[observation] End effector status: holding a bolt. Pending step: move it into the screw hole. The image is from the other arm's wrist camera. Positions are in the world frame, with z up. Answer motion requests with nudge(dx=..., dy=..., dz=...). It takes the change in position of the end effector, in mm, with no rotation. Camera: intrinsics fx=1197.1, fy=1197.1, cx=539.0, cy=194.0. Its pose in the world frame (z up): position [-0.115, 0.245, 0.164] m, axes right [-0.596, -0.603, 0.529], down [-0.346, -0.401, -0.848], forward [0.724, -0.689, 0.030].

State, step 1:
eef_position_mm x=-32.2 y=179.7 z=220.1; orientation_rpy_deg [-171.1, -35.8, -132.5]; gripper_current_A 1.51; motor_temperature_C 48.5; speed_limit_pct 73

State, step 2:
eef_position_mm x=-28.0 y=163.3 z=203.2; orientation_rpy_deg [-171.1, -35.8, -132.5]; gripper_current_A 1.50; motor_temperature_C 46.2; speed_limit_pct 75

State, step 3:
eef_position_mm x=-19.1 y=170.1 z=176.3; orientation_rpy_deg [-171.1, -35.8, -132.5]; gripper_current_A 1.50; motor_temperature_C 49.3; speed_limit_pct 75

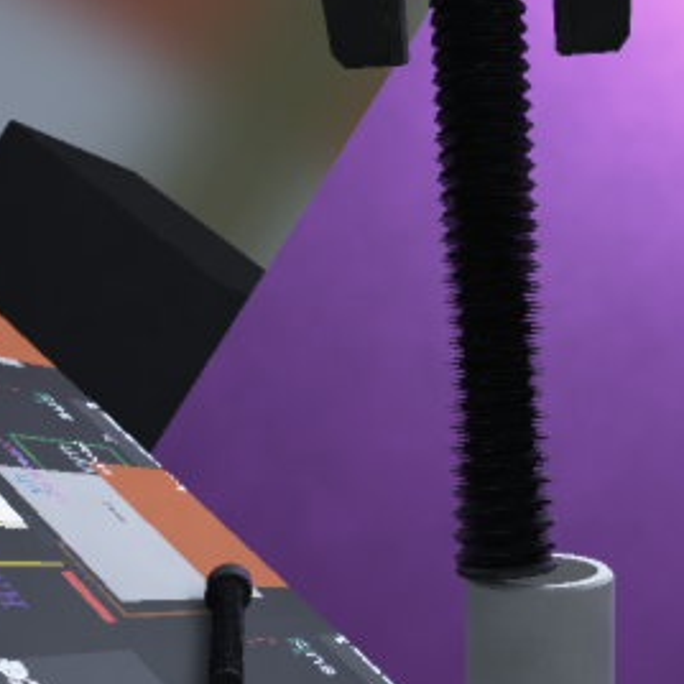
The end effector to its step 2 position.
nudge(dx=-8.9, dy=-6.8, dz=26.9)
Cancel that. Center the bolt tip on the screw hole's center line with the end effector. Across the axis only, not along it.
nudge(dx=0.4, dy=-4.1, dz=1.5)
